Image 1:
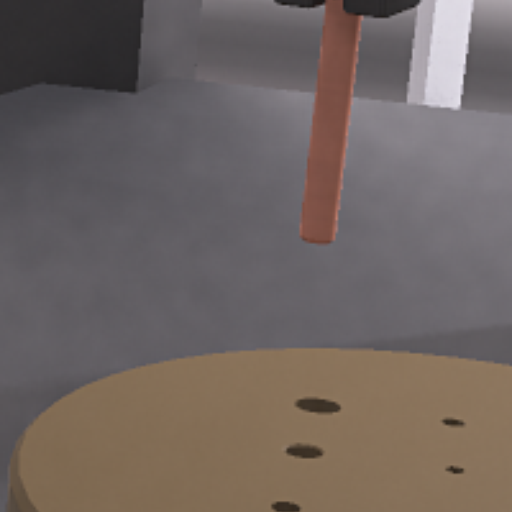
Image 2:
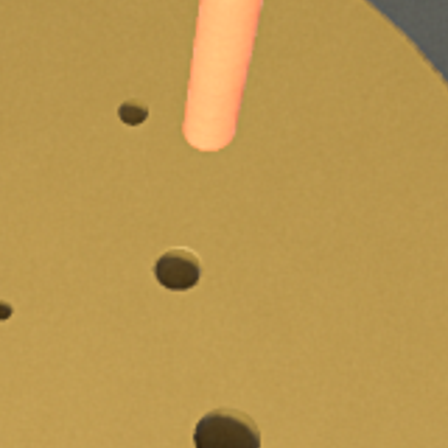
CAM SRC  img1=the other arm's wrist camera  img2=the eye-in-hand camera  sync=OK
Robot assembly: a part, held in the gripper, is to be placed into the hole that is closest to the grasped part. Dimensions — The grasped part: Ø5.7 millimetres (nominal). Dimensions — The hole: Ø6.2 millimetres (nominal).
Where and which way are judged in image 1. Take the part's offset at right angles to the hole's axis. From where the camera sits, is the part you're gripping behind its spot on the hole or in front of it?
In front
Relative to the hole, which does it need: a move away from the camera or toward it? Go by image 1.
away
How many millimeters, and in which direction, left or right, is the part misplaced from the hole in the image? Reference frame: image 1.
1.5 mm, left
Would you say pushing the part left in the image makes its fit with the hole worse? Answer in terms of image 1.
Yes
